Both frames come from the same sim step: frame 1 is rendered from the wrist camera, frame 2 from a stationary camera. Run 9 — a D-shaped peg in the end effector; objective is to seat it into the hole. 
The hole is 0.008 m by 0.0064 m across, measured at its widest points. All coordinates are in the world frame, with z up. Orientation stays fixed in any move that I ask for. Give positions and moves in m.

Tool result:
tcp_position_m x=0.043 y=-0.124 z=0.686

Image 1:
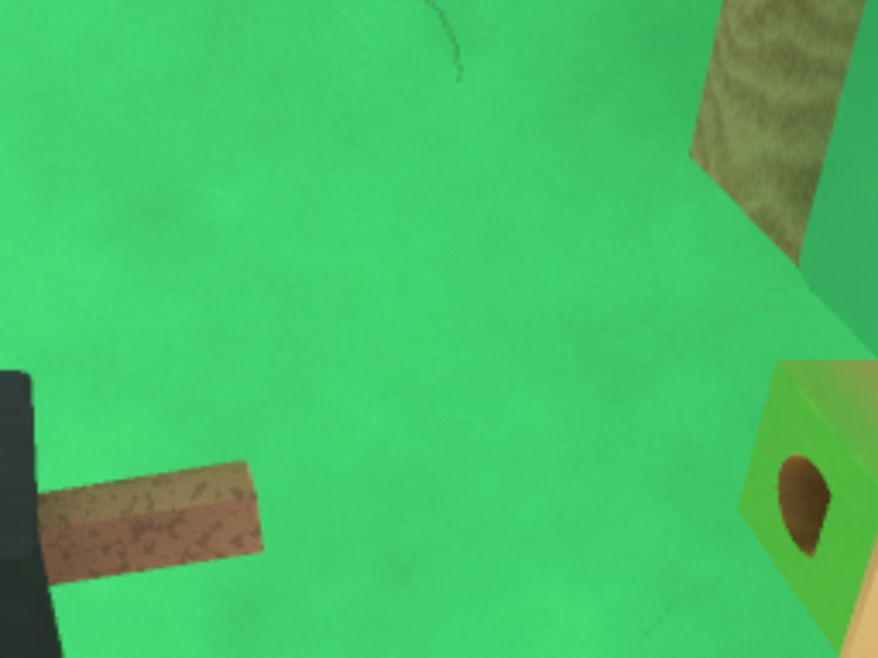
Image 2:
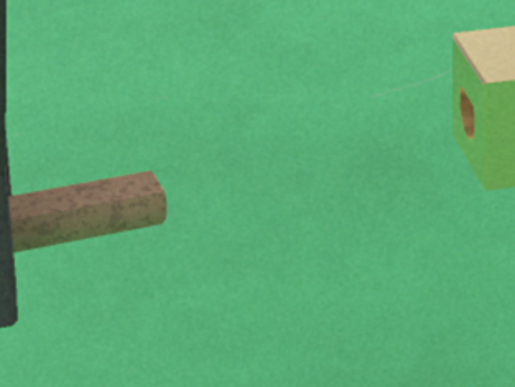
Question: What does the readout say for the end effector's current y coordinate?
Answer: -0.124
